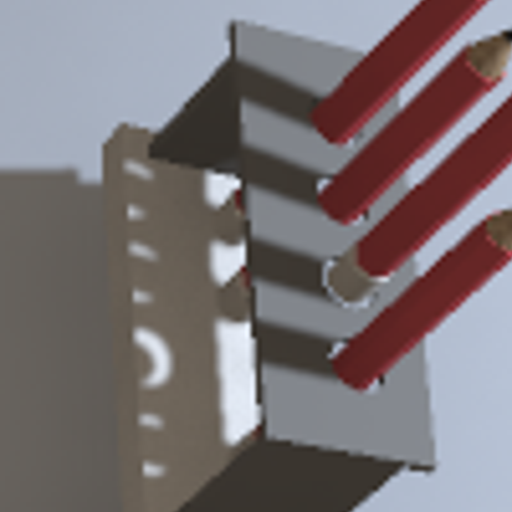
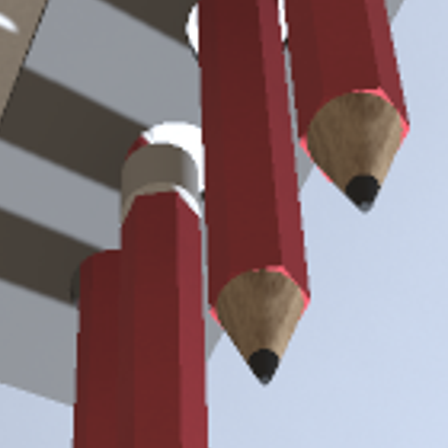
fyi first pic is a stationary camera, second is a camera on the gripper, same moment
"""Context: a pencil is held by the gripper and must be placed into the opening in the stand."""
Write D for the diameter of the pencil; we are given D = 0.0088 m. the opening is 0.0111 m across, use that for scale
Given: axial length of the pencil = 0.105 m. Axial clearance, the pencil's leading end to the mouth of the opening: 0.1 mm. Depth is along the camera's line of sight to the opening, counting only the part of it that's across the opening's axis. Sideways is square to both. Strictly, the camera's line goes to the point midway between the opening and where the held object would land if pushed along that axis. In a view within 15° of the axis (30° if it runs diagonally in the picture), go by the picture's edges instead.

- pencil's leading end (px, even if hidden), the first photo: (345, 285)
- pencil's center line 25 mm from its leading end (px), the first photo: (414, 220)
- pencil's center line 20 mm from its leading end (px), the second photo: (160, 272)
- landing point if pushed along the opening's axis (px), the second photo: (159, 172)
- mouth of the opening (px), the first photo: (350, 281)
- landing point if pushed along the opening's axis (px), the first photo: (345, 285)
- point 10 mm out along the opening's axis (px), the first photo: (377, 256)
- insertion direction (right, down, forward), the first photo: [-0.58, 0.43, 0.70]
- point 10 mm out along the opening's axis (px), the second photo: (174, 215)

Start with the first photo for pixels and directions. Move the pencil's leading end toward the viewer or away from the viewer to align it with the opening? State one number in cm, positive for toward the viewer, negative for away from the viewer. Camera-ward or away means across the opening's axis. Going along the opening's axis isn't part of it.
-0.17

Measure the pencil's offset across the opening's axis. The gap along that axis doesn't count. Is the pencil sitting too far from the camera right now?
No
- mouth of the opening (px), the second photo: (173, 167)
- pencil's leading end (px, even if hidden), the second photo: (159, 173)

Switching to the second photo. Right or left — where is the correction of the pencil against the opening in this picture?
Right
